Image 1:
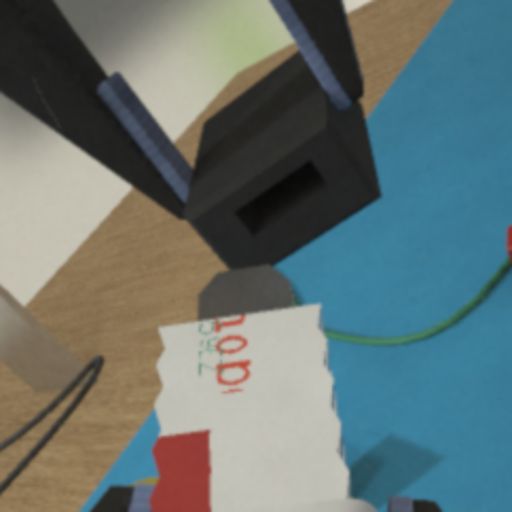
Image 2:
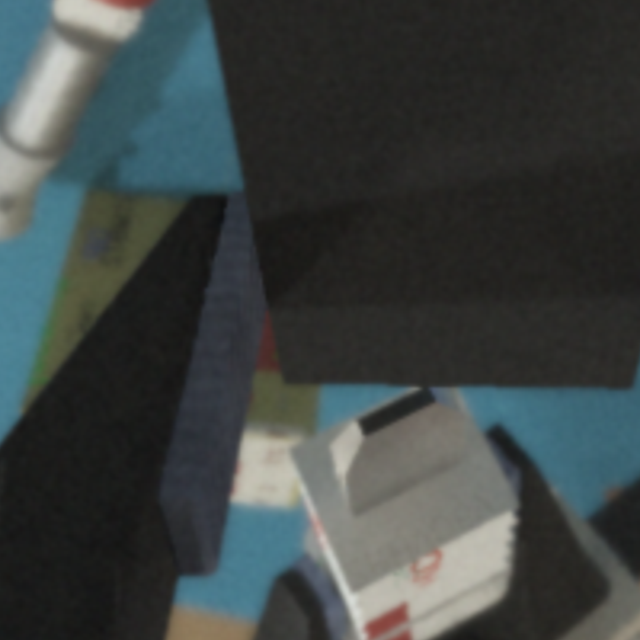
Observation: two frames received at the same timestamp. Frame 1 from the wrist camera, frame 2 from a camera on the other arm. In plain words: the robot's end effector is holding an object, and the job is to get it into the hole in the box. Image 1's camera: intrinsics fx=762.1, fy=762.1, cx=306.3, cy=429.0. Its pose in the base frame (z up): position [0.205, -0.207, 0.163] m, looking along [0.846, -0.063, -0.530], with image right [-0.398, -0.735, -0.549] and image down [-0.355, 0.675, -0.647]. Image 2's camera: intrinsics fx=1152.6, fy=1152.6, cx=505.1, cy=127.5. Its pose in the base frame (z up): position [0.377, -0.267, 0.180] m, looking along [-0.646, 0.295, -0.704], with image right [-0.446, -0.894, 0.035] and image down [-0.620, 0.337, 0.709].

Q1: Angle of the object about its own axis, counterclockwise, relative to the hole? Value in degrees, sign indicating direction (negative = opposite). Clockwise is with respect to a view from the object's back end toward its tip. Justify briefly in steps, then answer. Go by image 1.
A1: Across its tip, its midline runs from (219, 277) to (270, 270)
Matched to the hole, that would run from (224, 286) to (265, 260)
So it's rolled about 28° clockwise
Answer: -28
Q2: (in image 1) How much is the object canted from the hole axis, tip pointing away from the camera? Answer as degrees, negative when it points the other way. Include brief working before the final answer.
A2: If it were straight, the object would be seen about 30° from end-on
It's seen about 37° from end-on
Its back end leans 37 - 30 = 7° away from the camera, so its tip points toward the camera
Answer: -7
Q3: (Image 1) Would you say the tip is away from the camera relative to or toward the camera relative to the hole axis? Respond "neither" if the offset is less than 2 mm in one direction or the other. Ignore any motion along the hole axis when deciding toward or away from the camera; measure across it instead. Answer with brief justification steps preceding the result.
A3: Image 1: tip at (244, 273), hole at (280, 199)
Image 2: tip at (396, 410), hole at (471, 327)
Let g be the gap along the axis, d the offset away from image 1's camera, and s the offset to the right in image 1
s ≈ -4.5 mm
In image 1 it looks 9.7 mm out along the axis: 0.42 g + 0.91 d + 0.04 s = 9.7
In image 2 it looks 7.3 mm out along the axis: 0.54 g - 0.64 d - 0.55 s = 7.3
Solving: g = 14.1 mm, d = 4.4 mm
Answer: away
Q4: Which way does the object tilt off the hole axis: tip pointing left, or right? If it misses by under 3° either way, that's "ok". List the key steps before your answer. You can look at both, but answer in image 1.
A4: Tip at (244, 273)
30 mm back along its center line: (255, 442)
If it were straight, that would be at (232, 420)
The difference has a component of 23.8 px right
At about 9.44 px/mm, that's 23.8 / 9.44 = 2.5 mm
Its back end leans asin(2.5 / 30) = 5° that way, so its tip points left
Answer: left
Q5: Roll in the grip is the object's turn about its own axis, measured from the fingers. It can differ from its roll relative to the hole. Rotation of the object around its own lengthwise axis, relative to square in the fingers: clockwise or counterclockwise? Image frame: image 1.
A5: counterclockwise
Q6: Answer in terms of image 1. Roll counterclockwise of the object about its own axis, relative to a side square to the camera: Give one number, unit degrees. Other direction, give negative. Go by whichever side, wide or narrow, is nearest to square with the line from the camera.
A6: 7
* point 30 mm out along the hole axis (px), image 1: (279, 313)
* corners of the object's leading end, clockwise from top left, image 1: (217, 272), (269, 264), (271, 275), (220, 283)
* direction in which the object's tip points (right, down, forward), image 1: [-0.09, -0.74, 0.66]
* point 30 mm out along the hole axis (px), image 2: (465, 496)
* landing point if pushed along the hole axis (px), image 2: (391, 320)
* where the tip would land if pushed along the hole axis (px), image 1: (248, 224)
